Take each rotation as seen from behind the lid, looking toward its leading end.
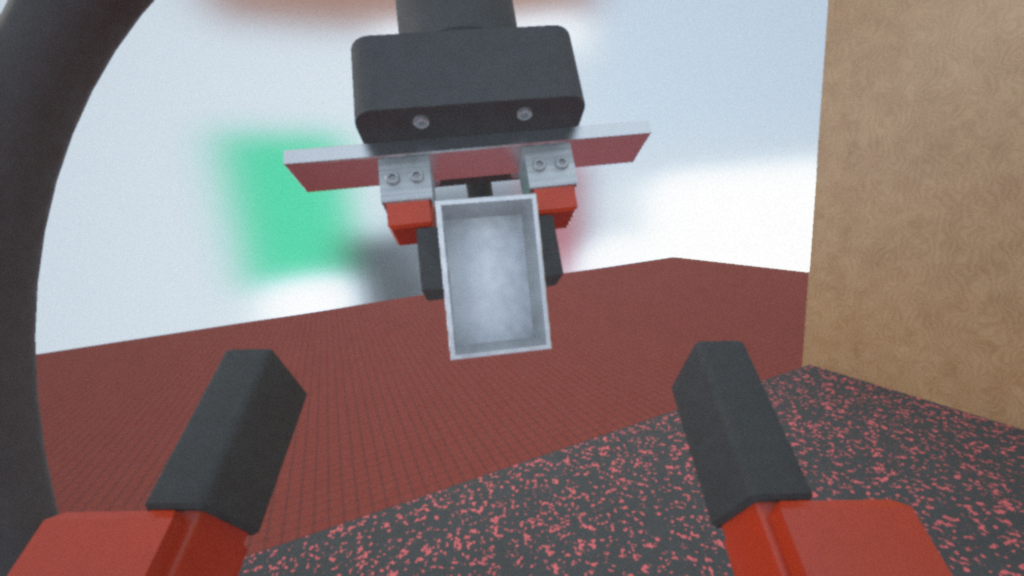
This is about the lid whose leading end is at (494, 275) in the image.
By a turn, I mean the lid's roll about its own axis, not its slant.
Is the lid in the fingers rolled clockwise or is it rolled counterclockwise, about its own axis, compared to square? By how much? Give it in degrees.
Counterclockwise, 1.3°
